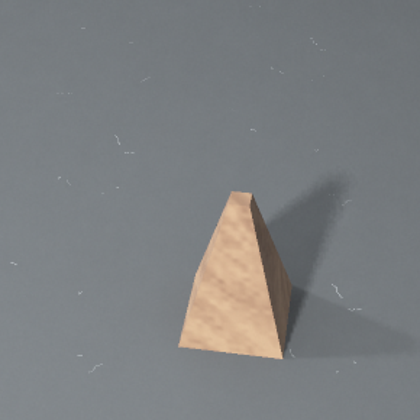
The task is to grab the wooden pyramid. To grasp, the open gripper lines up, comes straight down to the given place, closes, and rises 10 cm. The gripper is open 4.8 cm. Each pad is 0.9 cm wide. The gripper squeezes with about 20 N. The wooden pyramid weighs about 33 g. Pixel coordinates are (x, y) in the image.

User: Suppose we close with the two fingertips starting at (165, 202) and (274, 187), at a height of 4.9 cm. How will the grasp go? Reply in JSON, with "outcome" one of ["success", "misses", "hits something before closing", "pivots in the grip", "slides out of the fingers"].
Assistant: {"outcome": "misses"}
